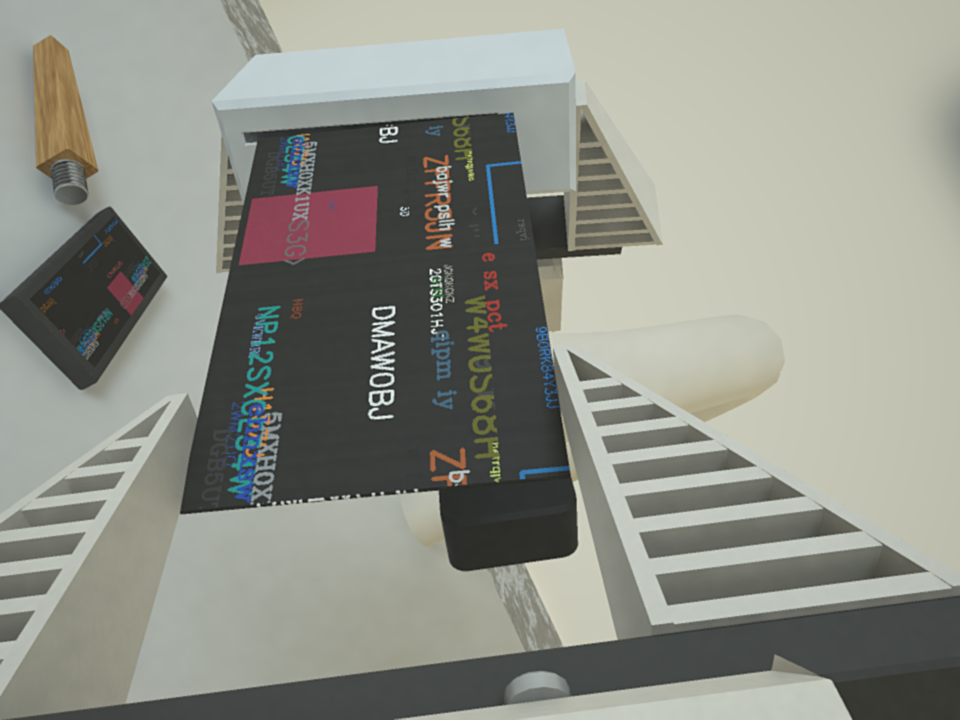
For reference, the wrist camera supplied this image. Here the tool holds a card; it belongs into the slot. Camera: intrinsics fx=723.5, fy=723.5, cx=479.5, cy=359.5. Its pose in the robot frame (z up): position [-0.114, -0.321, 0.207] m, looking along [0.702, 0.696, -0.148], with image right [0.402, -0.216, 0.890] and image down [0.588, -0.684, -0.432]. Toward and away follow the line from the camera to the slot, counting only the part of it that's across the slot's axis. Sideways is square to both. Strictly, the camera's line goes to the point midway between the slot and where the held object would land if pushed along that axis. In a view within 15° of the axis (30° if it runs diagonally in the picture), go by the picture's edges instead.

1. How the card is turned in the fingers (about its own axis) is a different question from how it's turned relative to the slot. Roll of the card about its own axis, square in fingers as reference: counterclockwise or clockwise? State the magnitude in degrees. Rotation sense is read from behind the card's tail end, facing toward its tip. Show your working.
Across its tip, its midline runs from (264,139) to (506,114)
Square in the fingers, that would run from (264,139) to (506,114)
So it's rolled about 0°
Final answer: 0°

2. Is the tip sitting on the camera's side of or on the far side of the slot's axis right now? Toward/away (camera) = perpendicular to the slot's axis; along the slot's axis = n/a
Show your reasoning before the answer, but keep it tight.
Tip at (385,127), slot at (369,128)
Gap along the axis ≈ 3.6 mm
Pushed straight in, it lands at (387,121)
Its miss has a component of 14.6 px towards the camera
Scale that way ≈ 4.46 px/mm
Offset = 14.6 / 4.46 = 3.3 mm
Final answer: Camera's side

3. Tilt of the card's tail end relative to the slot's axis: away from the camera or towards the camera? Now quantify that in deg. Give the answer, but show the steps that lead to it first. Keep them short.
Tip at (385,127)
50 mm back along its center line: (379,302)
If it were straight, that would be at (345,243)
The difference has a component of 48.0 px away from the camera
At about 5.23 px/mm, that's 48.0 / 5.23 = 9.2 mm
Its tail end leans asin(9.2 / 50) = 11° that way, so its tip points towards the camera
Final answer: Away, 11°

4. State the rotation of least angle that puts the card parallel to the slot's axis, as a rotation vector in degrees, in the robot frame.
[-1, 3, -14]

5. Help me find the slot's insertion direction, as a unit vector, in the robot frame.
[0.20, 0.96, 0.17]

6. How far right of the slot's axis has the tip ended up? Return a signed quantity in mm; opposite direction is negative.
+3.0

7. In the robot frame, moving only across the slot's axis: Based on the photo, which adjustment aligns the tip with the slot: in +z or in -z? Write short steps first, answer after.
Move right ≈ -3.0 mm, along [0.73, -0.26, 0.63]
Move away from the camera ≈ 3.3 mm, along [0.65, 0.00, -0.76]
z: -3.0 × 0.63 + 3.3 × -0.76 = -4.4 mm
Final answer: -z

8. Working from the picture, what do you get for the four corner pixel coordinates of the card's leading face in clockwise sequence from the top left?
(264,138), (506,112), (507,116), (265,141)

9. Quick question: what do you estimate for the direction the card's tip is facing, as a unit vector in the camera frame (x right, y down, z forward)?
[-0.06, -0.78, 0.62]
